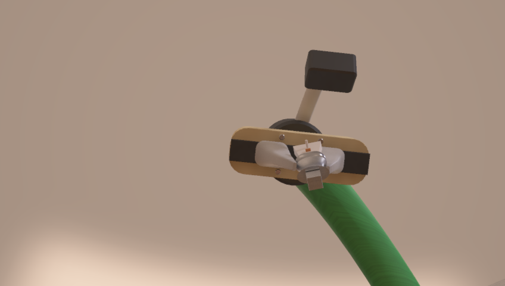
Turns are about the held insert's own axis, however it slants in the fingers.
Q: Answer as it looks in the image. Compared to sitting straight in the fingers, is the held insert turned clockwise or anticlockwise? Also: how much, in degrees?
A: 19° anticlockwise
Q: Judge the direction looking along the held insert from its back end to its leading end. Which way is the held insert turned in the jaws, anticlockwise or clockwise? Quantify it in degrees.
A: 19° clockwise
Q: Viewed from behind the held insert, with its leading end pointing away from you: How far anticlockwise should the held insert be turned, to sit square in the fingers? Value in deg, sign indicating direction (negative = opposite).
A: 19
